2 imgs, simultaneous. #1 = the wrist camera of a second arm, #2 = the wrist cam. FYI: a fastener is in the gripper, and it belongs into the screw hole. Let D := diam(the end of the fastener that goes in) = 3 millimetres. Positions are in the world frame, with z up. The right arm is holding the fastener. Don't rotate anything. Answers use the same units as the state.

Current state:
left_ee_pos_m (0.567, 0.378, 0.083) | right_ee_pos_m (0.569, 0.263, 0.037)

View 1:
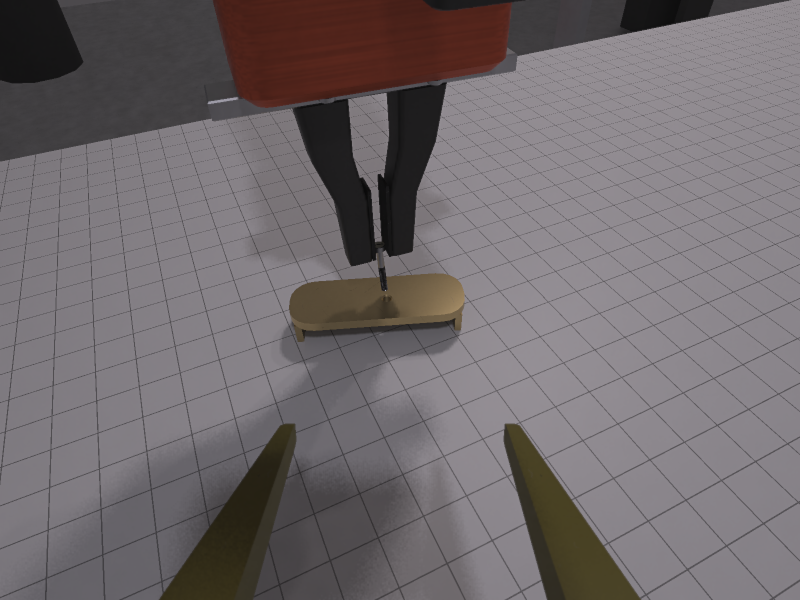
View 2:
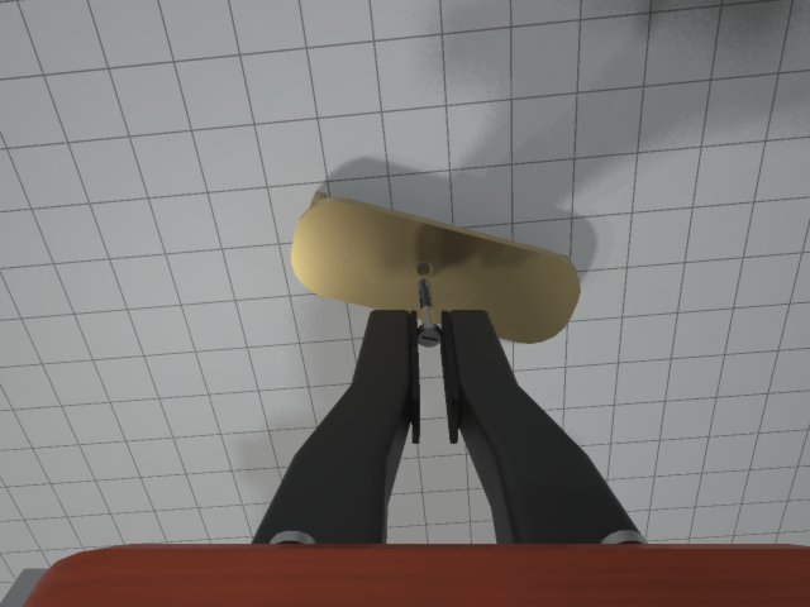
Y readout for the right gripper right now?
0.263
